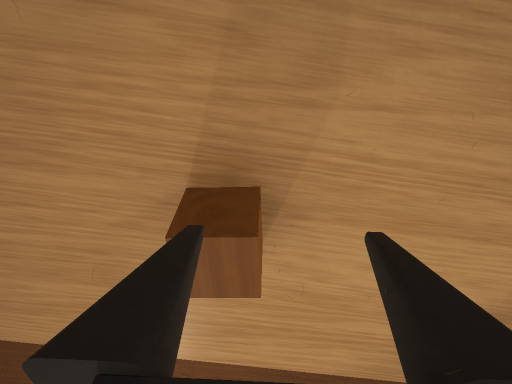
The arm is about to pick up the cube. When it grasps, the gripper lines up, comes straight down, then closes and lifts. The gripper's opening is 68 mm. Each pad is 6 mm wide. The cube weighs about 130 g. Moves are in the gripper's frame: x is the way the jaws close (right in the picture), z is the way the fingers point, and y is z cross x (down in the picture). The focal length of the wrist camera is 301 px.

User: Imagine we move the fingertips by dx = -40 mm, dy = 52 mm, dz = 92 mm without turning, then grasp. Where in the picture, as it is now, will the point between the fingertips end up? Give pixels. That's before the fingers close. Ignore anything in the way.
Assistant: (222, 202)

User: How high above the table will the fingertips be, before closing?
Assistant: 14 mm

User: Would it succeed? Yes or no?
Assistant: Yes

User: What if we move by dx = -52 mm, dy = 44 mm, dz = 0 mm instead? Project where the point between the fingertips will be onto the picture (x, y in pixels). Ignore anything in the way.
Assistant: (174, 294)

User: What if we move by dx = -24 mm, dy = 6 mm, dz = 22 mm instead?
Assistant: (233, 210)

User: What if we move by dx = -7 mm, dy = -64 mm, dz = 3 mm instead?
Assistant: (277, 71)

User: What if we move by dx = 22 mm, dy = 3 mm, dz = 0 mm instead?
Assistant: (336, 240)

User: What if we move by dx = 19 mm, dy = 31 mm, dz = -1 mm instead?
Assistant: (319, 286)

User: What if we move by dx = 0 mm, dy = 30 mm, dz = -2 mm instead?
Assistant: (279, 283)

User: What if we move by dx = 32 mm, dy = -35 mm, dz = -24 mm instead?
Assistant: (405, 200)
